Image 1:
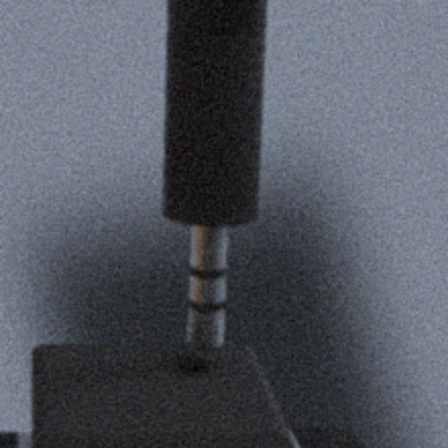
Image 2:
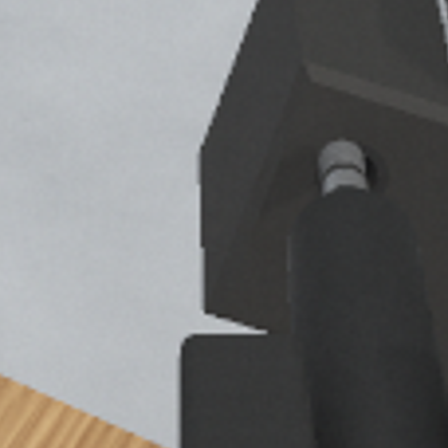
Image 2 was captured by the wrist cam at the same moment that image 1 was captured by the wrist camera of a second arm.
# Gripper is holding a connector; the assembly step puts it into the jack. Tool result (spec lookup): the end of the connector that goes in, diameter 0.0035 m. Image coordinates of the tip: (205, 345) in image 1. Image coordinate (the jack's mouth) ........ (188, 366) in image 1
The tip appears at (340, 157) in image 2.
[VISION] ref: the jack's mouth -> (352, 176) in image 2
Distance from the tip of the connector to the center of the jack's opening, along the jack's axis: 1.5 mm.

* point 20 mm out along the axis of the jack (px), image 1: (193, 176)
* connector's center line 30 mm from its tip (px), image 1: (215, 54)
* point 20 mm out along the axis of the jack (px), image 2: (377, 315)
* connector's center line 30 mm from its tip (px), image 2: (368, 374)
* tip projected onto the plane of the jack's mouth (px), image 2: (339, 148)
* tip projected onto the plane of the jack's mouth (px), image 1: (205, 359)

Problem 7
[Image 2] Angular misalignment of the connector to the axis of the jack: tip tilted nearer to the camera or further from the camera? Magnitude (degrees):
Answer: further, 1 degree

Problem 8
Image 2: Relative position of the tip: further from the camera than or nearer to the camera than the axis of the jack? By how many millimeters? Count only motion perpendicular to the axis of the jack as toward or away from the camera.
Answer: nearer, 2.5 mm

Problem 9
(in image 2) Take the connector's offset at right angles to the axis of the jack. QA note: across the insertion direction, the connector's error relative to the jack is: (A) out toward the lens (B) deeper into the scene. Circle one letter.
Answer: A
